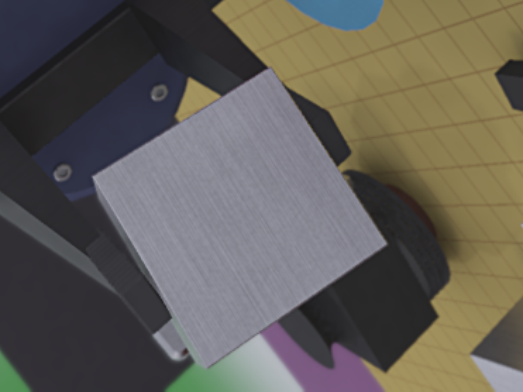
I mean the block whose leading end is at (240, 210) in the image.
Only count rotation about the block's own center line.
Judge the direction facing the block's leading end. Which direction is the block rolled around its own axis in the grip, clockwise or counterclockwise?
Clockwise
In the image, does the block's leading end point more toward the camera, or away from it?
Toward
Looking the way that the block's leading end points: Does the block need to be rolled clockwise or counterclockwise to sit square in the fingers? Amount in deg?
Clockwise, 9°
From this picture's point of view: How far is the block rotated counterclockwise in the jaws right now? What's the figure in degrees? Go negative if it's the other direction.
-9
